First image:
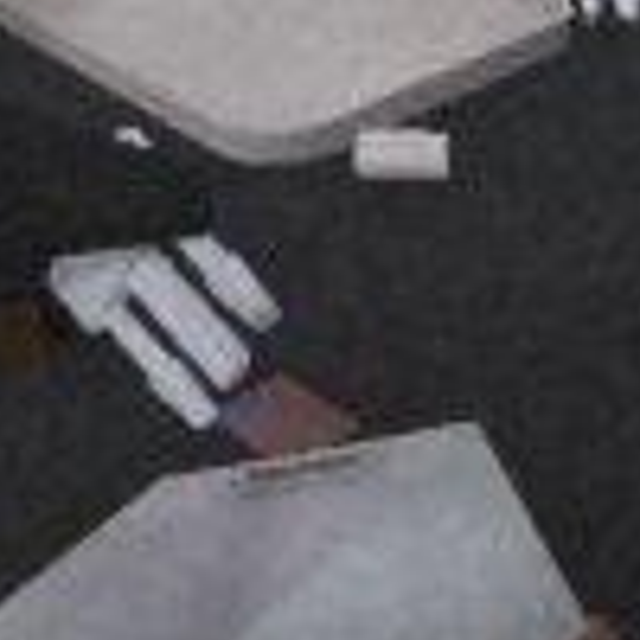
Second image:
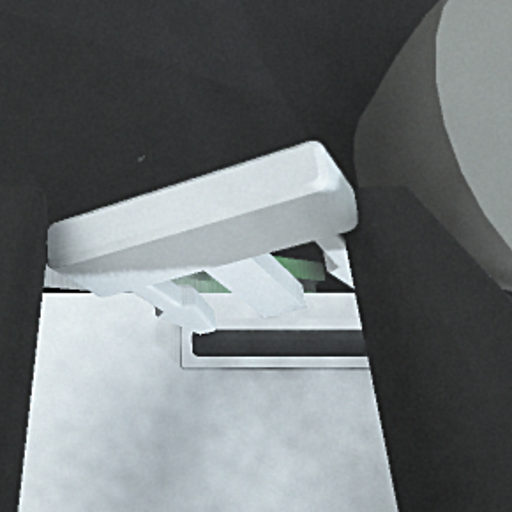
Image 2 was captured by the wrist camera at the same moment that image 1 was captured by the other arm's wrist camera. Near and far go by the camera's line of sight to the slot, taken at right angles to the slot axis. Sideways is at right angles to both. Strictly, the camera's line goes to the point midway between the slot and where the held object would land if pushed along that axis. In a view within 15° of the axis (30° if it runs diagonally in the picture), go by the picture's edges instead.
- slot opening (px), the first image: (293, 470)
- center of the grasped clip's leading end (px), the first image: (238, 374)
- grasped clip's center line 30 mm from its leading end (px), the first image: (130, 254)
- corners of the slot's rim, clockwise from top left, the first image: (221, 488), (240, 473), (373, 449), (354, 466)
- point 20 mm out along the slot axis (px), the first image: (236, 372)
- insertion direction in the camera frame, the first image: [0.47, 0.87, 0.13]
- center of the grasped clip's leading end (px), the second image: (284, 302)
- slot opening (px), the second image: (292, 342)
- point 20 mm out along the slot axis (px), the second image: (310, 317)
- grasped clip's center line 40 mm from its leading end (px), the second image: (182, 214)
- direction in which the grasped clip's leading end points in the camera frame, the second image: [0.46, 0.34, 0.82]
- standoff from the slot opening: 18.7 mm
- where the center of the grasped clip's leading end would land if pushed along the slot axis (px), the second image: (270, 327)
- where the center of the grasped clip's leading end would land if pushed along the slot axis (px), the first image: (290, 463)
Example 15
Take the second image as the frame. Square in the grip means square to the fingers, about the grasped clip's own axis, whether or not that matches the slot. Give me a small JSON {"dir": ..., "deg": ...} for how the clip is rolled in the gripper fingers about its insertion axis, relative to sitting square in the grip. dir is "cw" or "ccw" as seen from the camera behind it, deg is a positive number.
{"dir": "ccw", "deg": 4.8}
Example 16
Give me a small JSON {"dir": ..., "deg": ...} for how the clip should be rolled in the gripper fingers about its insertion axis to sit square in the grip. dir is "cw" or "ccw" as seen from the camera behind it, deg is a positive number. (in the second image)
{"dir": "cw", "deg": 4.8}
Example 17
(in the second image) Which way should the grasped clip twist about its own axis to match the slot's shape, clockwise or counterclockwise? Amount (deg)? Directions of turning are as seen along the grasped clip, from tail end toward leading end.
clockwise, 5.9°
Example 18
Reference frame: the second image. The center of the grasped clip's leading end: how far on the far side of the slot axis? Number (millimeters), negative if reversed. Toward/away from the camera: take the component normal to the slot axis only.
0.3
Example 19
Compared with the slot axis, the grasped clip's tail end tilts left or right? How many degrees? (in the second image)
left, 25.1°
